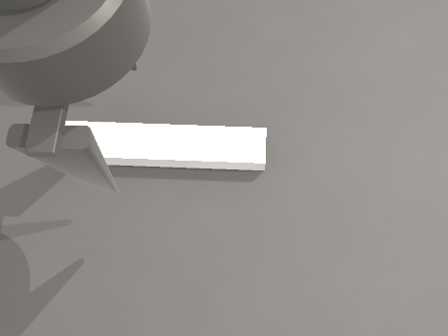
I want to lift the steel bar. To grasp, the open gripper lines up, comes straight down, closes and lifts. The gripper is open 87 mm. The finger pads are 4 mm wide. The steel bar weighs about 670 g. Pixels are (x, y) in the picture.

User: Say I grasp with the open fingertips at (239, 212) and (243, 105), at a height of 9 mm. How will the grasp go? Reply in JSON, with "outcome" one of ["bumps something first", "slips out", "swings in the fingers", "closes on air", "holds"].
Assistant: {"outcome": "swings in the fingers"}
